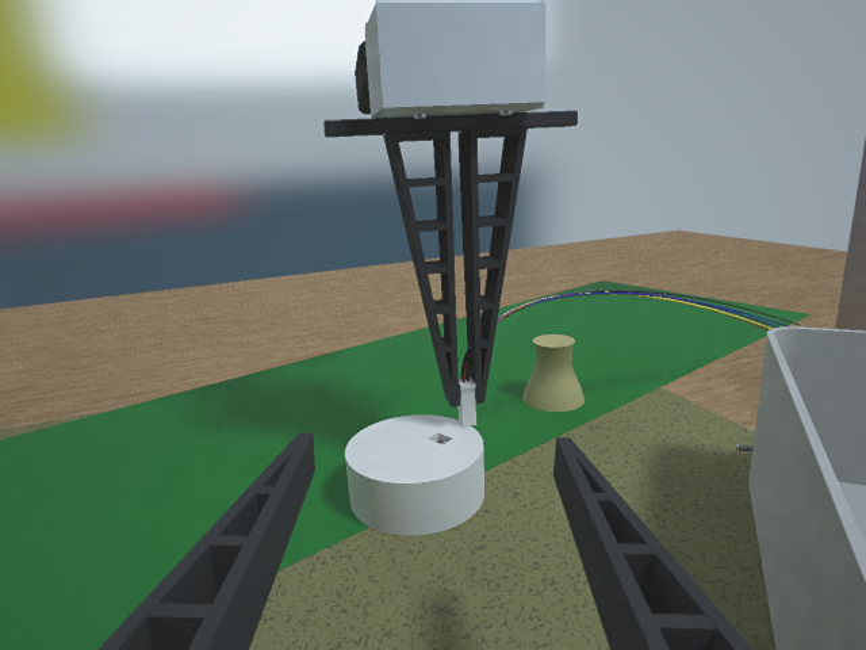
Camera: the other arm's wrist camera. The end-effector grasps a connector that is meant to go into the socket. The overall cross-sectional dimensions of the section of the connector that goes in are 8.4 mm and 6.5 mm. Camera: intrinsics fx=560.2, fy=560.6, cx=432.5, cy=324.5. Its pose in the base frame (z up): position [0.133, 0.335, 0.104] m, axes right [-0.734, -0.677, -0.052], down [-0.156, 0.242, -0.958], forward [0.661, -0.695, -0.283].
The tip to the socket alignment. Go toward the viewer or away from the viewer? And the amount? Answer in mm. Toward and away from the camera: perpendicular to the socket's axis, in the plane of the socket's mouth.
toward, 14.3 mm
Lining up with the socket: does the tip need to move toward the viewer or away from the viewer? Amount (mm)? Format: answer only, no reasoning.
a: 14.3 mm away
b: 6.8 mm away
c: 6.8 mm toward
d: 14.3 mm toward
d
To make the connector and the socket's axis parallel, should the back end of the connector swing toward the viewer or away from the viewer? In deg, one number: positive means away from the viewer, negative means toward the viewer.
-1
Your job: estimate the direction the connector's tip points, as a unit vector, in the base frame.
[-0.03, 0.00, -1.00]
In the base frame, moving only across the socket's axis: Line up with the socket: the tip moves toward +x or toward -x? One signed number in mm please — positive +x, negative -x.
0.1
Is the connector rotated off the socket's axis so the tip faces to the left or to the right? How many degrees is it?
right, 1°
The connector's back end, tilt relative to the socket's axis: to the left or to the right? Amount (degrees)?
left, 1°
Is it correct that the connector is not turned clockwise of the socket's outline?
No
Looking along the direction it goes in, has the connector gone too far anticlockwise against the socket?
No
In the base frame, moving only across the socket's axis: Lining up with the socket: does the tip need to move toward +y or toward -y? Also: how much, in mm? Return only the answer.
+y, 19.3 mm
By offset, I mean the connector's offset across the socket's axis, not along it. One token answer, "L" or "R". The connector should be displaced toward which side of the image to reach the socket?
L
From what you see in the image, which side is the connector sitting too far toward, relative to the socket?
The right
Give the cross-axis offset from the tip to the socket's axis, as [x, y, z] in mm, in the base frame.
[0.1, 19.3, 0.0]
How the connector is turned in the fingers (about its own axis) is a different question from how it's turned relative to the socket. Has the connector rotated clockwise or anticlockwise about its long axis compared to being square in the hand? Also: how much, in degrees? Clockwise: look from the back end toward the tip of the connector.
Can't tell exactly from this view: somewhere between 7° clockwise and 28° anticlockwise. I'd look again from closer, or from another side.
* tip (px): (467, 422)
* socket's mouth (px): (440, 438)
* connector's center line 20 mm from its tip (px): (465, 383)
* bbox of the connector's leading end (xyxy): [458, 417, 476, 427]
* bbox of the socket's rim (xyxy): [427, 432, 453, 444]
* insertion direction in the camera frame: [0.05, 0.96, 0.28]
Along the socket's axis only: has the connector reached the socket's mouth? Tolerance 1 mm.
yes
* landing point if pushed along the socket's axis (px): (467, 423)
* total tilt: 2°
